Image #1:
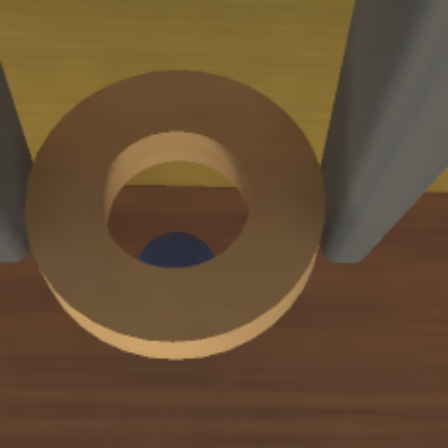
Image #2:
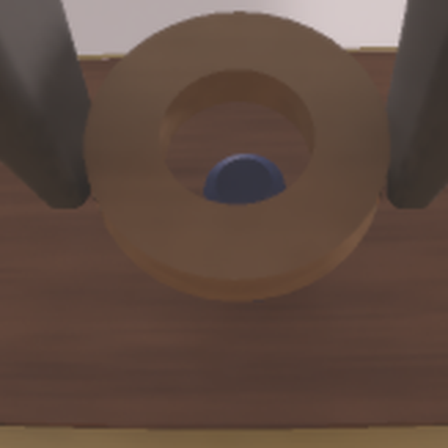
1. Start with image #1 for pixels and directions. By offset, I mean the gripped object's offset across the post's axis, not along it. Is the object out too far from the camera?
Yes
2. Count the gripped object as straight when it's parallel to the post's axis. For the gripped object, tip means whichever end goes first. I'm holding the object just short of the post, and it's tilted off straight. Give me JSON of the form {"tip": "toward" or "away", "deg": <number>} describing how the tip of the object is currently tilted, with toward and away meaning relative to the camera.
{"tip": "toward", "deg": 3}
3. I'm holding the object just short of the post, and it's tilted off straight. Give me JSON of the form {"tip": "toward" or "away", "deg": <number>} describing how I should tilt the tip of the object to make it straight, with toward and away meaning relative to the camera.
{"tip": "away", "deg": 3}
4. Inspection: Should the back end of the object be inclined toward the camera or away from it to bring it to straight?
The back end should be inclined 3° toward the camera.
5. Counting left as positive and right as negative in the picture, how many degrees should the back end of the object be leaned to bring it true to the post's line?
-4°
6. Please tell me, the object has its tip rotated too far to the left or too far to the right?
Too far to the right.
